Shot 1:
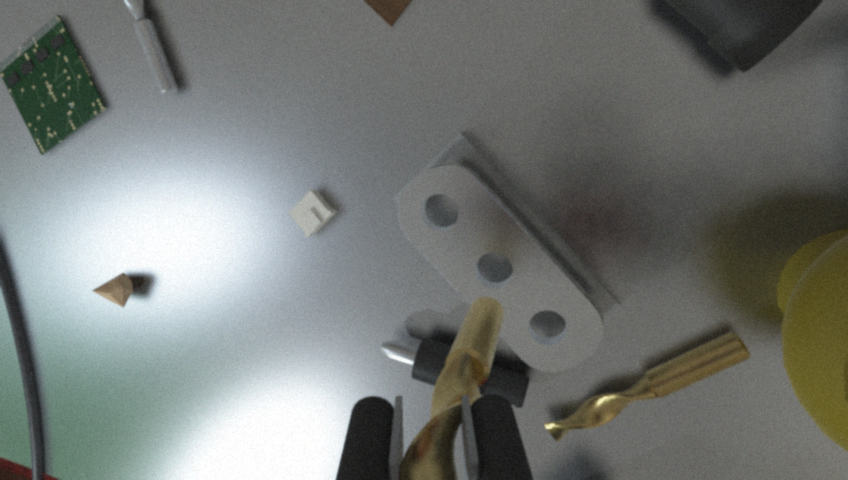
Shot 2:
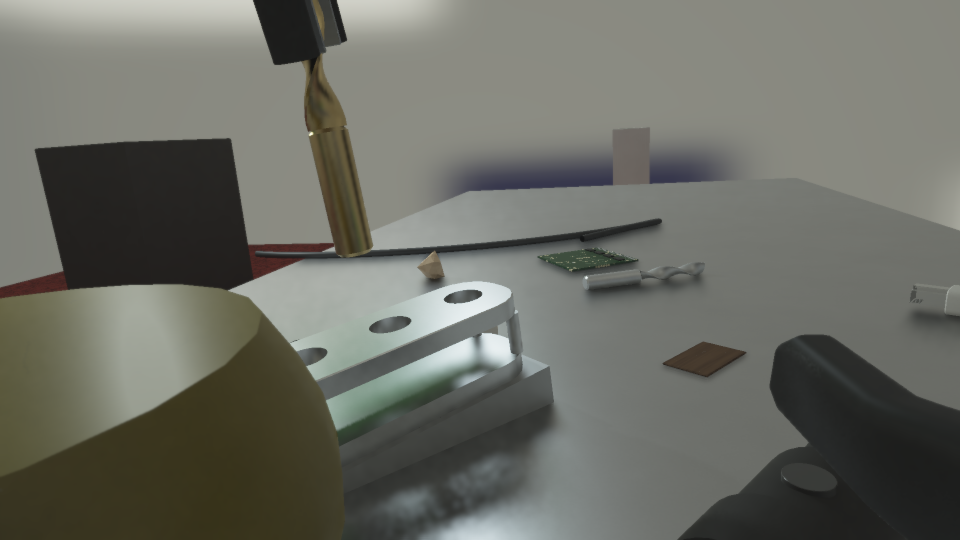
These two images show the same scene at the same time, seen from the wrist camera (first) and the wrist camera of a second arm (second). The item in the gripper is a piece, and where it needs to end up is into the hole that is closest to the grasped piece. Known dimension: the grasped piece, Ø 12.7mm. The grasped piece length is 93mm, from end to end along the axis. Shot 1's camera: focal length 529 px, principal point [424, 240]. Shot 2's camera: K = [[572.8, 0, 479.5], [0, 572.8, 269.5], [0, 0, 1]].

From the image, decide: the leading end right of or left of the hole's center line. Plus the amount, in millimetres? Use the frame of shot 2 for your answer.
left, 6.4 mm
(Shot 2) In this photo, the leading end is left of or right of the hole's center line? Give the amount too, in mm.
left, 6.4 mm
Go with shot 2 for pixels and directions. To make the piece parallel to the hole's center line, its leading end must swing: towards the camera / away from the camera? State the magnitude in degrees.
away, 2°
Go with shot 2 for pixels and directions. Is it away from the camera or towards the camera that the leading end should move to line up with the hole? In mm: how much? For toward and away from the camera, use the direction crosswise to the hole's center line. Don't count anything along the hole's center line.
towards, 2.3 mm
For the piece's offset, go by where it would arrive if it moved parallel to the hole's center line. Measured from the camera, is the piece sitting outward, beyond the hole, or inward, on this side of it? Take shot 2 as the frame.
Outward
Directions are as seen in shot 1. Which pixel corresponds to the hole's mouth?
[494, 270]
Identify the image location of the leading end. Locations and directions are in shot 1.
[487, 312]
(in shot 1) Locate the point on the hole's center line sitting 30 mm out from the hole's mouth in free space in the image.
[486, 296]
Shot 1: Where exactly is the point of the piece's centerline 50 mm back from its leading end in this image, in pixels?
[460, 386]
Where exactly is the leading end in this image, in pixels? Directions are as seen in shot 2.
[355, 253]
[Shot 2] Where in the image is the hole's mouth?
[390, 324]
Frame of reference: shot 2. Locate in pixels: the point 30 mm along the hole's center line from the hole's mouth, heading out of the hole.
[373, 242]
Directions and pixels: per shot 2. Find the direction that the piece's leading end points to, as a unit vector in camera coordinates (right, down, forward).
[0.16, 0.95, 0.25]
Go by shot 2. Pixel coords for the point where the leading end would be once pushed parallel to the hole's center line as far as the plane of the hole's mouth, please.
[371, 326]
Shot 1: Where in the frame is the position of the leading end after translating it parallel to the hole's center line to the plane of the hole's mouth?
[493, 286]
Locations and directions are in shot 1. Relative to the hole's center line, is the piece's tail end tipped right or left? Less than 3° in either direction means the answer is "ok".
ok
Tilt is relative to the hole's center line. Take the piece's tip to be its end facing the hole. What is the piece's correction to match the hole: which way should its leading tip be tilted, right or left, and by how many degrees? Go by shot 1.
Left, 2 degrees
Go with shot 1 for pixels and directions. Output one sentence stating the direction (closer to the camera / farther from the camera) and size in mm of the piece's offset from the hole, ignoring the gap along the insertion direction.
The piece is 6.6 mm farther from the camera.
